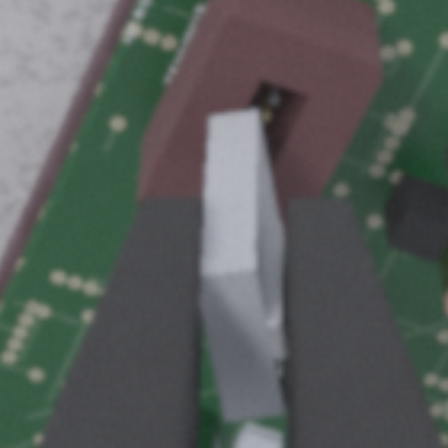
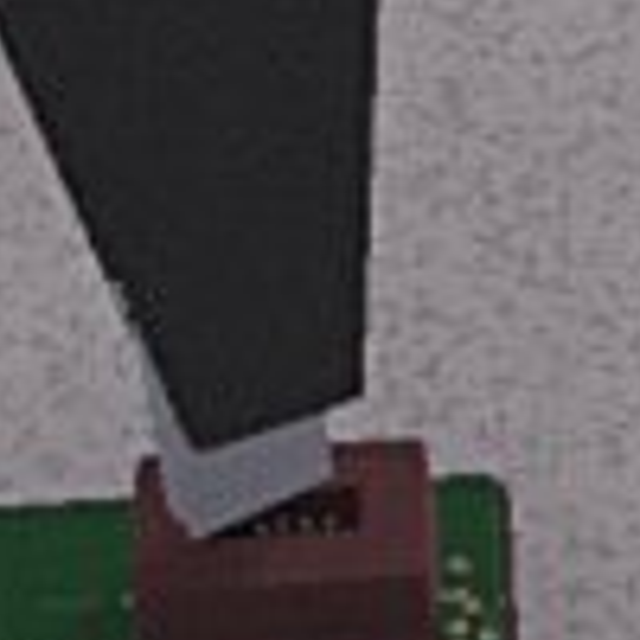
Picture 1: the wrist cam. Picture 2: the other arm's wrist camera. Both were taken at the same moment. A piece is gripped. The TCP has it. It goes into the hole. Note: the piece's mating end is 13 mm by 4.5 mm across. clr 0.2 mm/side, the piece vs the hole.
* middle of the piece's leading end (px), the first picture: (245, 170)
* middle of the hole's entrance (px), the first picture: (257, 142)
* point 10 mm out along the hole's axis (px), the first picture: (258, 209)
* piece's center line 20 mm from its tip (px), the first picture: (241, 308)
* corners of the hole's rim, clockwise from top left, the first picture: (261, 79), (309, 96), (254, 203), (207, 187)
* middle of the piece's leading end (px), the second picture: (252, 494)
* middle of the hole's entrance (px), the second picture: (279, 513)
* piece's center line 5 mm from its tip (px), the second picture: (244, 451)
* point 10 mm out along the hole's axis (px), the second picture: (260, 430)
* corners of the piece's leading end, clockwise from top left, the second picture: (169, 510), (305, 448), (333, 478), (196, 542)
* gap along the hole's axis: 2 mm
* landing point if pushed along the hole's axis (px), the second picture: (256, 511)
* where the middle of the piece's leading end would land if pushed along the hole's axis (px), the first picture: (245, 156)
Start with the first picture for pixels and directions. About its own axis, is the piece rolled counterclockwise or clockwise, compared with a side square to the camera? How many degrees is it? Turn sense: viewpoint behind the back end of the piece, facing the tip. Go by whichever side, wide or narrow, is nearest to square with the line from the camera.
counterclockwise, 11°
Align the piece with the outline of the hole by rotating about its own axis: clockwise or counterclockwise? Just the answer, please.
clockwise
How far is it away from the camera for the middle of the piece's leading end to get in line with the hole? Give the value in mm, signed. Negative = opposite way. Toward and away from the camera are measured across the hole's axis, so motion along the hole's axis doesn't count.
-2
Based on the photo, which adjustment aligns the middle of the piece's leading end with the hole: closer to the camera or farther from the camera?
closer
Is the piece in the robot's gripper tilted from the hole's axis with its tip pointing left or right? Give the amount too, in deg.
right, 1°
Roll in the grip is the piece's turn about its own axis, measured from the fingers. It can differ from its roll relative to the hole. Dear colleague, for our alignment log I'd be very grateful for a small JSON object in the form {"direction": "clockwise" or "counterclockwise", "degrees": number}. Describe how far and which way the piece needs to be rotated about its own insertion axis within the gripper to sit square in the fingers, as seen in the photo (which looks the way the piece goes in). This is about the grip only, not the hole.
{"direction": "clockwise", "degrees": 10}
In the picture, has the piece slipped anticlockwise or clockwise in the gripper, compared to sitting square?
anticlockwise
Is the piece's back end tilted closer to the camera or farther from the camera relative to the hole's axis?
closer
